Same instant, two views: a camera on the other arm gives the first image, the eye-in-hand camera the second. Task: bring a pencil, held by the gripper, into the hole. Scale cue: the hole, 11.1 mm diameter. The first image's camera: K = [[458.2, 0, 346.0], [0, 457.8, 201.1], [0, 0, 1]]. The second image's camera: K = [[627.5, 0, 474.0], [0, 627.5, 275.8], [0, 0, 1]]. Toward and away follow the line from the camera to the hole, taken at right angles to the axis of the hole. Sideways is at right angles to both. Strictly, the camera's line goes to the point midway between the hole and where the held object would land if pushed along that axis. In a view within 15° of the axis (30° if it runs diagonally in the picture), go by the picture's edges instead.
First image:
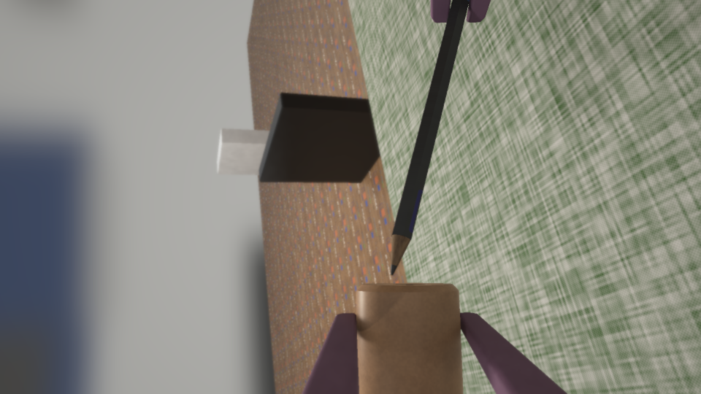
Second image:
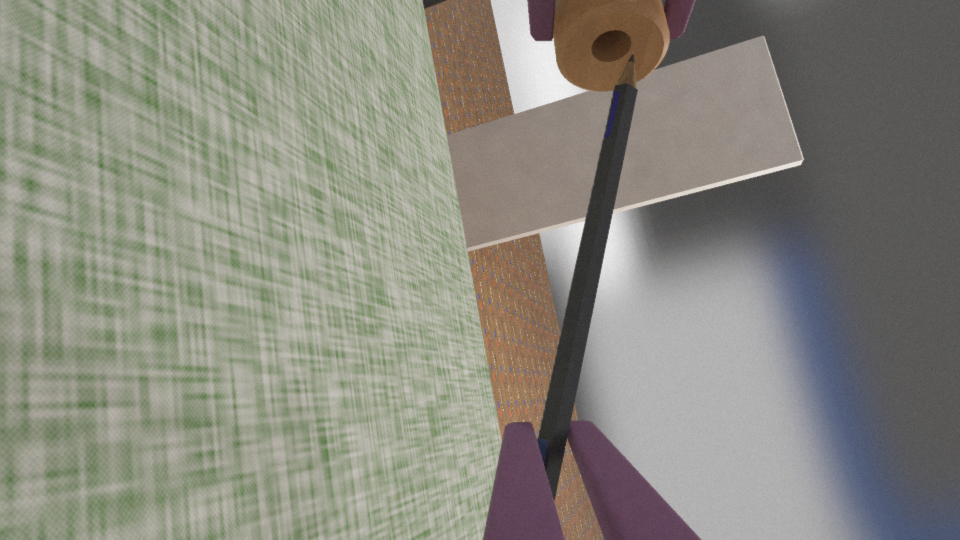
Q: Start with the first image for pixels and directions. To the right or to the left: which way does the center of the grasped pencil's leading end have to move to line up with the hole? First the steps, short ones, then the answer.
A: Leading end at [391, 275], hole at [411, 284]
Gap along the axis ≈ 2.8 mm
Pushed straight in, it lands at [392, 284]
Its miss has a component of 19.0 px to the left
Scale that way ≈ 3.25 px/mm
Offset = 19.0 / 3.25 = 5.8 mm
=> Right
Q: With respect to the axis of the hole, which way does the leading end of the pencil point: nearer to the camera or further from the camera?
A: Nearer
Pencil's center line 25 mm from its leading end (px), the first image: [410, 201]
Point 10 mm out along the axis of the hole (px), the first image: [410, 251]
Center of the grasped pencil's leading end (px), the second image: [632, 55]
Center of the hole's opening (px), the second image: [611, 46]
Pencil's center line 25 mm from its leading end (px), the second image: [616, 130]
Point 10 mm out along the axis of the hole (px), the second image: [616, 72]
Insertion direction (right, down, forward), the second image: [-0.03, -0.87, 0.48]
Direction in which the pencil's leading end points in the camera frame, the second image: [0.25, -0.91, 0.32]
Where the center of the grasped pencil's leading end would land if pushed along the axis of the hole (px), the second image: [631, 48]
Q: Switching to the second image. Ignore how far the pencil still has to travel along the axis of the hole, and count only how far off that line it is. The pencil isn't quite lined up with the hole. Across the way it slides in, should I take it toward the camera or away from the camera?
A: toward
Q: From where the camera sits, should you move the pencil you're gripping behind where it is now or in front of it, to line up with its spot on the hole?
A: In front
